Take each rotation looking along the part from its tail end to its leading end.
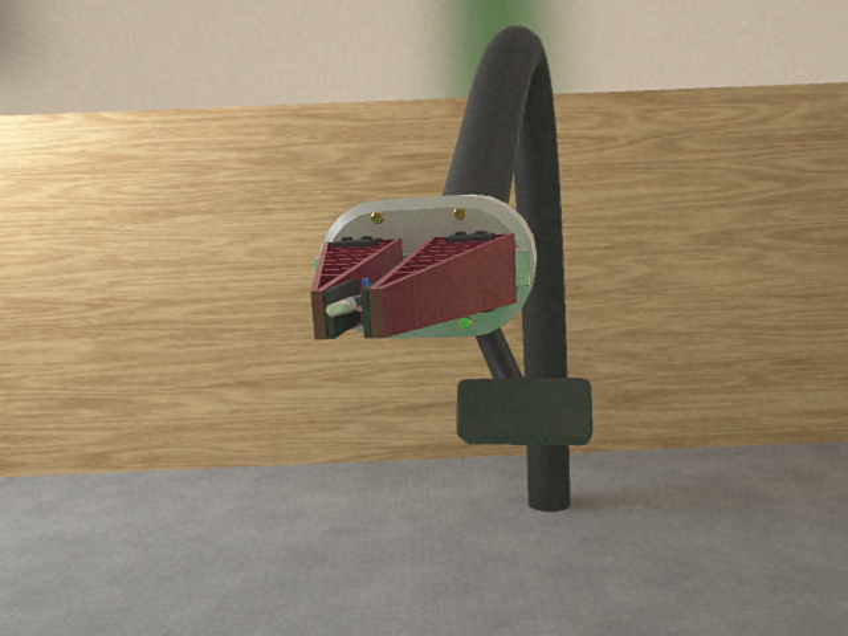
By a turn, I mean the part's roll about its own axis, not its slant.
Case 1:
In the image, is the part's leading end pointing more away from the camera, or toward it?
Toward
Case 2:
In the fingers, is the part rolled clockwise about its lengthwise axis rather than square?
Yes
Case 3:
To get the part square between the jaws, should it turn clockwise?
No
